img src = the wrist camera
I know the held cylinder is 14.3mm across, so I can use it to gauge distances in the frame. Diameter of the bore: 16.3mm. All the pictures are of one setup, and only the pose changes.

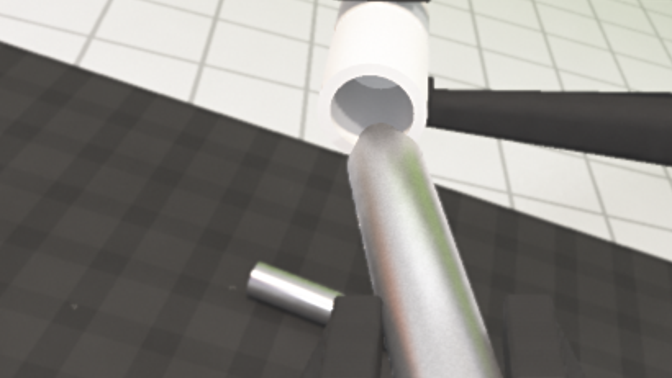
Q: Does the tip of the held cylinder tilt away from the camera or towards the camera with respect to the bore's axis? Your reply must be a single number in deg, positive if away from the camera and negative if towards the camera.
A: 3
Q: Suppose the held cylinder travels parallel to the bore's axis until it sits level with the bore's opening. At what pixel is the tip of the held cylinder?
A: [380, 132]
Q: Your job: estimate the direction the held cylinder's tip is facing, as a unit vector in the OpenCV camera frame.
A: [-0.22, -0.57, 0.80]

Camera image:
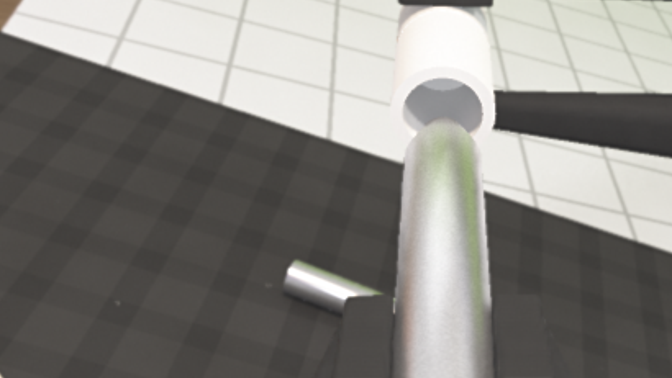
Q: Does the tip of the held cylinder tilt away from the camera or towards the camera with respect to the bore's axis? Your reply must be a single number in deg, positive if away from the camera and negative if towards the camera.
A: 0
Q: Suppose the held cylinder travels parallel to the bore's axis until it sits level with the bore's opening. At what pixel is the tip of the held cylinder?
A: [442, 114]
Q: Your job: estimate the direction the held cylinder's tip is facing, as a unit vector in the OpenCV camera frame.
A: [-0.02, -0.59, 0.81]

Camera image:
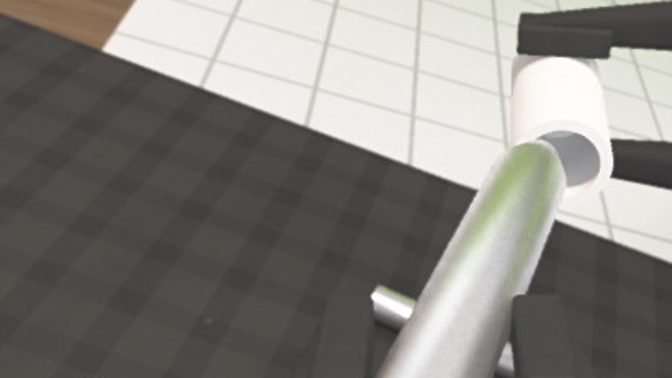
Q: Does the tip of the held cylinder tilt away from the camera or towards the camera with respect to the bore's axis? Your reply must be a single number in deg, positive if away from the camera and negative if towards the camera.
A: 5
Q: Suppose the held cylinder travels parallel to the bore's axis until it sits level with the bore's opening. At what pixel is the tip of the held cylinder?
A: [537, 136]
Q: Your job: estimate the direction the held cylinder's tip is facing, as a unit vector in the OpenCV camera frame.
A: [0.27, -0.50, 0.82]

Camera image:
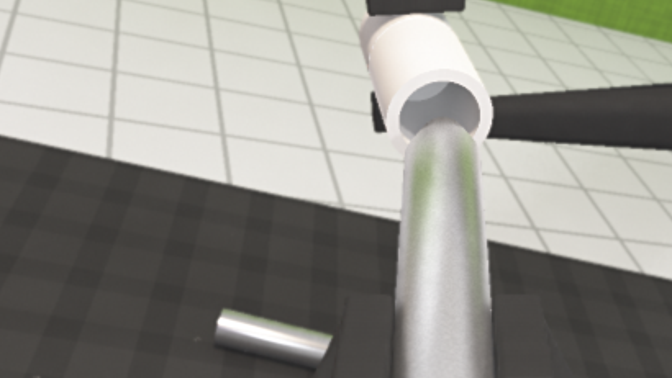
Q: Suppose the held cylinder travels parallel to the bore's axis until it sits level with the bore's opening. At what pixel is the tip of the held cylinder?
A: [439, 127]
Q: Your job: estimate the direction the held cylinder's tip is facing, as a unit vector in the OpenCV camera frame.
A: [-0.02, -0.59, 0.81]

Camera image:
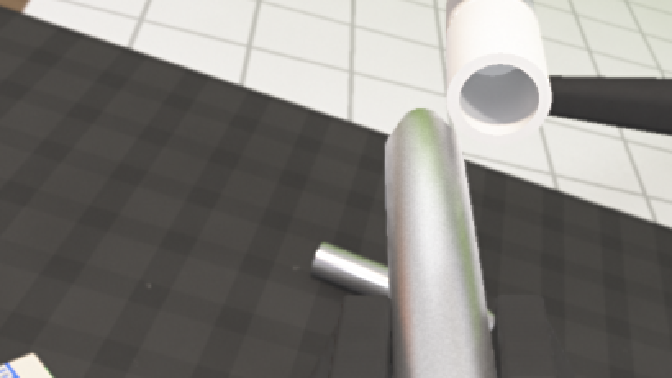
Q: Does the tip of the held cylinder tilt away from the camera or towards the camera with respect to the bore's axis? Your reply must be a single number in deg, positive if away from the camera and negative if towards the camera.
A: -1
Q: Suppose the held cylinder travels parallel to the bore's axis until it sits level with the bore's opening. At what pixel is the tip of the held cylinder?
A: [422, 99]
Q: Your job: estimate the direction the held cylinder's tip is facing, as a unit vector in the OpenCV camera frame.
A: [-0.09, -0.62, 0.78]

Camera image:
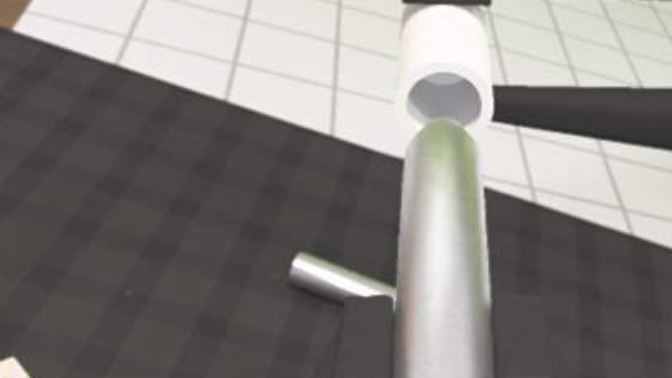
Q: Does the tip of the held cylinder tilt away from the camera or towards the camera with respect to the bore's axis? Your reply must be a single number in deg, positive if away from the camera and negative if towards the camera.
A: 0
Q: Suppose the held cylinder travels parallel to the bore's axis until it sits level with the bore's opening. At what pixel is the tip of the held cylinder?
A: [442, 88]
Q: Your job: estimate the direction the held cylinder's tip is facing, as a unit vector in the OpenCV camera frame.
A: [-0.02, -0.59, 0.81]

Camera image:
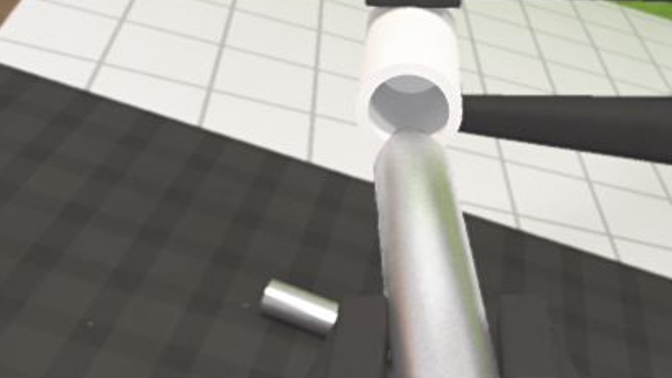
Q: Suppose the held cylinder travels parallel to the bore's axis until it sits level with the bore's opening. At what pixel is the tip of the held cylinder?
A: [409, 128]
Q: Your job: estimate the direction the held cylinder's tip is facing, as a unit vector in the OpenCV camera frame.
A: [-0.13, -0.56, 0.82]

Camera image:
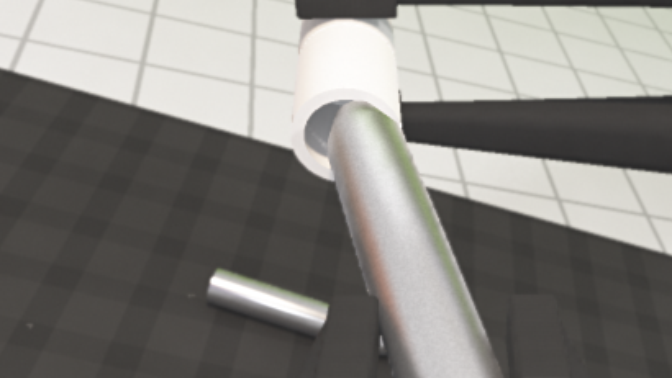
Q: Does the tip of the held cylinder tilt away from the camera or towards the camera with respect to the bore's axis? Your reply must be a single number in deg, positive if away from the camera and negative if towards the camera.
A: -3
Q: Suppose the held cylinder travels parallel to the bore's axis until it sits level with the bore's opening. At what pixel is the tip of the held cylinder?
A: [356, 116]
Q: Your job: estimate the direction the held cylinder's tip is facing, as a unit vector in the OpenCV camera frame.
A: [-0.28, -0.64, 0.71]
